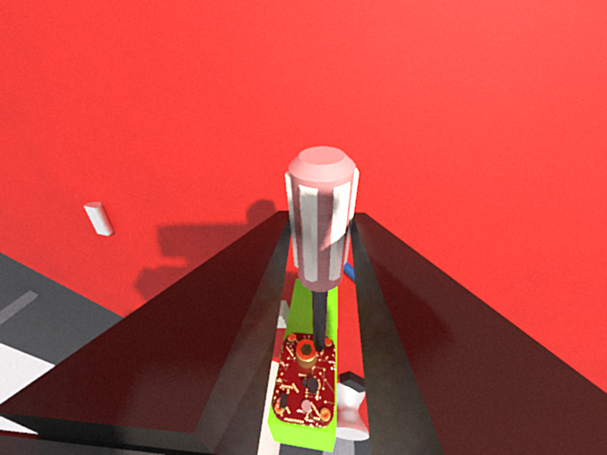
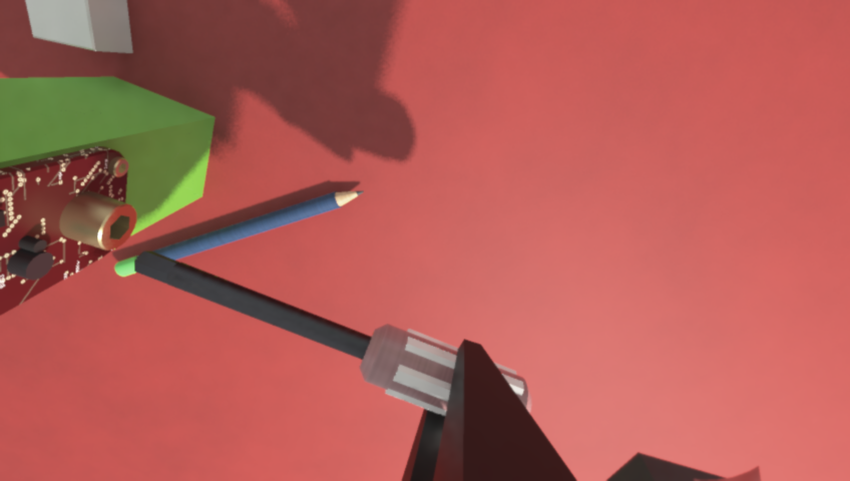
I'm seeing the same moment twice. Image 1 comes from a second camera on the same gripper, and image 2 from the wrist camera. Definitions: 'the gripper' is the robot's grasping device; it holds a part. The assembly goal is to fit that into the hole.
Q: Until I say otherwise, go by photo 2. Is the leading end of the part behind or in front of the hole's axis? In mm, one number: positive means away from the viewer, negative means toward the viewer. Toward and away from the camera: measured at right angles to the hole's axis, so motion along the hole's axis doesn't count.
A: 5
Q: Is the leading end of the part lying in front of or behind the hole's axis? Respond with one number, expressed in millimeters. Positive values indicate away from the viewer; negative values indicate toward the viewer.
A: 5
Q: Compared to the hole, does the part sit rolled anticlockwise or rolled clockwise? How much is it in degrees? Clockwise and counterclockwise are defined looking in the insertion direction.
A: Anticlockwise, 3°
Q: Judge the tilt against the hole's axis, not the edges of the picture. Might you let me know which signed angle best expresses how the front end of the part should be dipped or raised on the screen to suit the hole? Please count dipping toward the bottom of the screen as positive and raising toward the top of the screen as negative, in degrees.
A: +3°
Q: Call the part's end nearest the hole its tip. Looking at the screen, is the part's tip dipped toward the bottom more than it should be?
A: No
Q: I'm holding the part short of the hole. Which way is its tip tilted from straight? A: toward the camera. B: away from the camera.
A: B
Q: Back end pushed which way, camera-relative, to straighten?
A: Away from the camera.
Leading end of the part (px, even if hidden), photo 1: [319, 346]
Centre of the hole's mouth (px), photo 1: [306, 349]
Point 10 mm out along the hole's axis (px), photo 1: [306, 341]
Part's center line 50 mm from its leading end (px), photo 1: [319, 303]
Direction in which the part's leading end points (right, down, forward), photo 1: [0.04, 0.76, 0.65]
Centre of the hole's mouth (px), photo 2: [120, 227]
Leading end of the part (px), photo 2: [142, 260]
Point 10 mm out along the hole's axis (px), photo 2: [157, 240]
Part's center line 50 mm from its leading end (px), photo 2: [304, 323]
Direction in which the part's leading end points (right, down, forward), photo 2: [-0.92, -0.38, -0.07]
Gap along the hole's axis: 7 mm
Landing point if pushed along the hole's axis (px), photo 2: [117, 252]
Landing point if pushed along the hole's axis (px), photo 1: [319, 351]
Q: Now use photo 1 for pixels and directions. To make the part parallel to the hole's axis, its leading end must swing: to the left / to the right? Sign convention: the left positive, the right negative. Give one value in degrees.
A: 1
